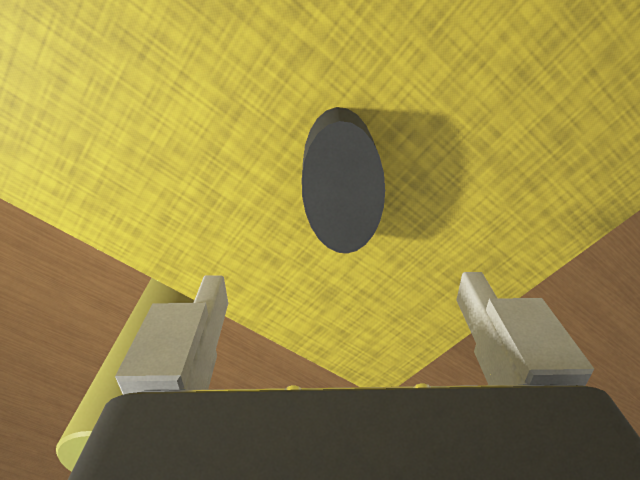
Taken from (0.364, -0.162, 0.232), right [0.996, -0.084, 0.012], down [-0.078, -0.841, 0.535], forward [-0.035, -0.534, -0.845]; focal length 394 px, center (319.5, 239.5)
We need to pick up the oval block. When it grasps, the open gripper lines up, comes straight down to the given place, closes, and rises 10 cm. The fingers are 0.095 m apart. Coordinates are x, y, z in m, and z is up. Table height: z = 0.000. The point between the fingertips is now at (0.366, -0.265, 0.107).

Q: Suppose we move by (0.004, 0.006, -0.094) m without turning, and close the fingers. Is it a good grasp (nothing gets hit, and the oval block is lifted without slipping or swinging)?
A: Yes
